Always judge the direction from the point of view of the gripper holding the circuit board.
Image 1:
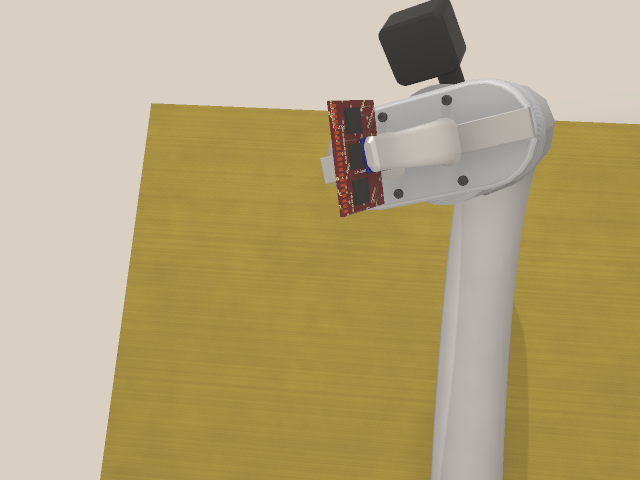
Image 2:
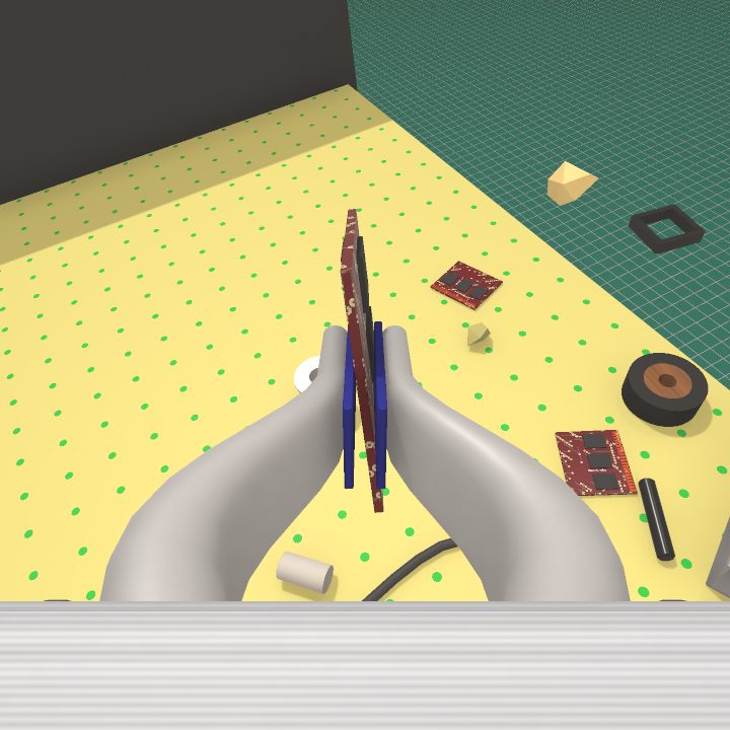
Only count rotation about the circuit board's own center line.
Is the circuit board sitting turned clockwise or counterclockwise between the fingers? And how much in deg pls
7° counterclockwise

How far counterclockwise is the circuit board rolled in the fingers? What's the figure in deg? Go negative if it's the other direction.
7

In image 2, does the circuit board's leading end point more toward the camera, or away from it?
away
